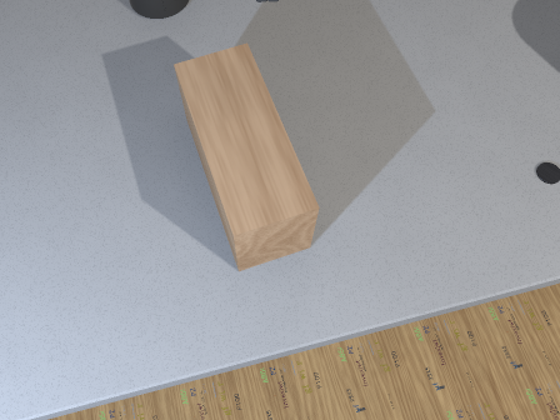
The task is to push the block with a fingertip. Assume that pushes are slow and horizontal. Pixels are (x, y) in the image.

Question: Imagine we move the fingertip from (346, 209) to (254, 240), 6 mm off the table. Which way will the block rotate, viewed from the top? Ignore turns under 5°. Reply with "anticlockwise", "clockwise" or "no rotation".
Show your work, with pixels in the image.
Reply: In the image, it goes mostly left.
The center of mass is at (243, 157). Projected to the push's height, it's at (244, 177).
The push's line passes below the center of mass.
Pushing left, below the center of mass, turns it clockwise.
Answer: clockwise
